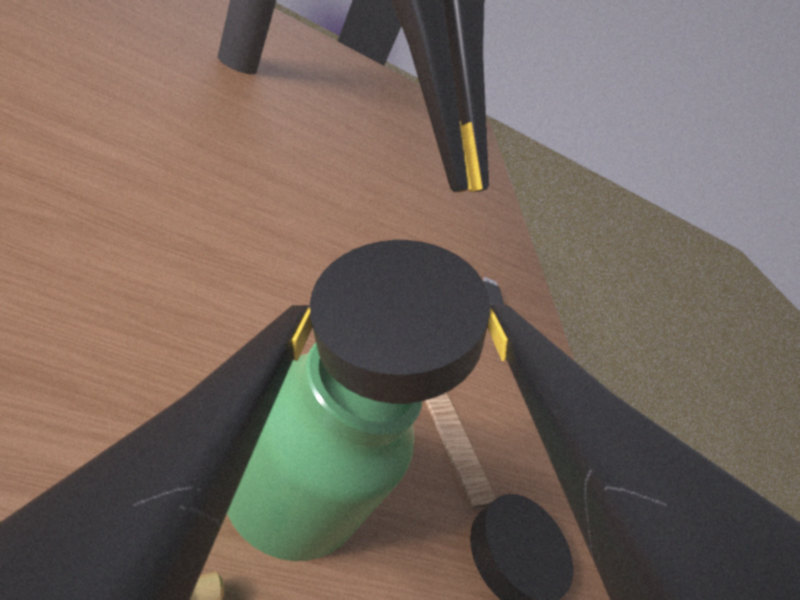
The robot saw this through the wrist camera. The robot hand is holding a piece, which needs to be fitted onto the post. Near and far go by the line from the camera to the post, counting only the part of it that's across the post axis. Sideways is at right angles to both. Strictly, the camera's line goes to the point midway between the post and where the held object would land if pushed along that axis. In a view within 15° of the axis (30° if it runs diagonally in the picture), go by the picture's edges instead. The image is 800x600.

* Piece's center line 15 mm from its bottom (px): (399, 300)
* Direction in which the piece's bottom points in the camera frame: [0.00, 0.67, 0.74]
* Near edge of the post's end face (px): (341, 416)
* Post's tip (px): (367, 377)

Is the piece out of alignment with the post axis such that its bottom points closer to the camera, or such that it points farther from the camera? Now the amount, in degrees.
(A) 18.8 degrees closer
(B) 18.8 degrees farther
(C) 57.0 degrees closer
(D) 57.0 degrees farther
B
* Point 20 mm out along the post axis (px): (389, 344)
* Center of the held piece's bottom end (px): (399, 330)

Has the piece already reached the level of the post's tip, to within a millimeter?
No

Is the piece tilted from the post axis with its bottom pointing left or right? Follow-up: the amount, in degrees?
Right, 20.3 degrees
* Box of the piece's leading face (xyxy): [316, 272, 483, 404]

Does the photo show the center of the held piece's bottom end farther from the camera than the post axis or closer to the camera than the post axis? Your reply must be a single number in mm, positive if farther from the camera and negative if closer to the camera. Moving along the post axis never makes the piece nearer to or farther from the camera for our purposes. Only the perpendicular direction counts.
-12.1

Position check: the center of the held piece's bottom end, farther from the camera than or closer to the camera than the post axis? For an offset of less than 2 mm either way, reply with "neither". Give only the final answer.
Closer
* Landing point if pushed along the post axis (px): (356, 396)
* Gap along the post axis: 37.1 mm
